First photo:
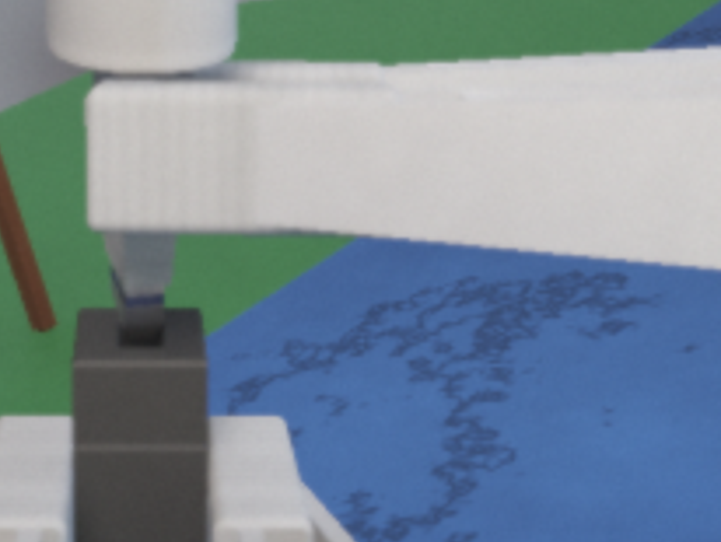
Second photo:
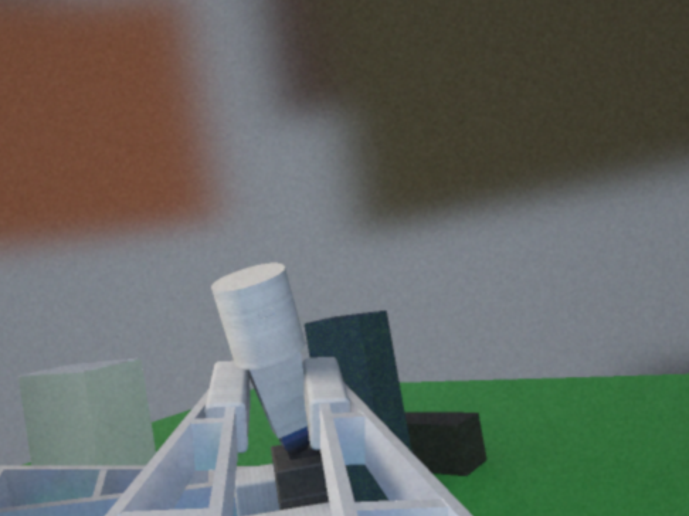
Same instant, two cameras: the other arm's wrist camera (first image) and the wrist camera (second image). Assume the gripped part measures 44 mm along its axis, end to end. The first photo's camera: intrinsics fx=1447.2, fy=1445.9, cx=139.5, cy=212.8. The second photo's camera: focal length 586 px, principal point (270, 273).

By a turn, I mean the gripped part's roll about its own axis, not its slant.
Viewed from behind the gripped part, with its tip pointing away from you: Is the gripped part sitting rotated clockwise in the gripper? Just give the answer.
no

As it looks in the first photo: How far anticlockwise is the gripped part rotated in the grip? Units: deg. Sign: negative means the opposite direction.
19

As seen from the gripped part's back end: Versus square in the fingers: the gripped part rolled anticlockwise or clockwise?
anticlockwise

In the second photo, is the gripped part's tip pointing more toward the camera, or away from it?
away
